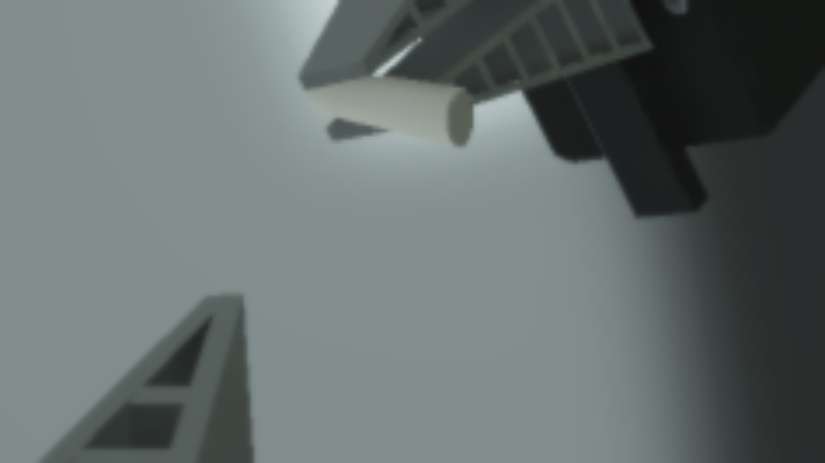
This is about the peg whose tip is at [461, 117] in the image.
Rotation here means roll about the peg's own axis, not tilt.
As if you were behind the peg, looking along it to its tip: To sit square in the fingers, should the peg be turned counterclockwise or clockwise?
clockwise

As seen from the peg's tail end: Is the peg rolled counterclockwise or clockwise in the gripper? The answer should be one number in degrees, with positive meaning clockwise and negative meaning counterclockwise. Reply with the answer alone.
-31.9

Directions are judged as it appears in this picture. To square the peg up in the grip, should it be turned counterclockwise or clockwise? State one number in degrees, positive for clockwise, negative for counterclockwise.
-31.9

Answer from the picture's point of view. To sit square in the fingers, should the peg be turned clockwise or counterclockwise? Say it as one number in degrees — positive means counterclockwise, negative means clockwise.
31.9
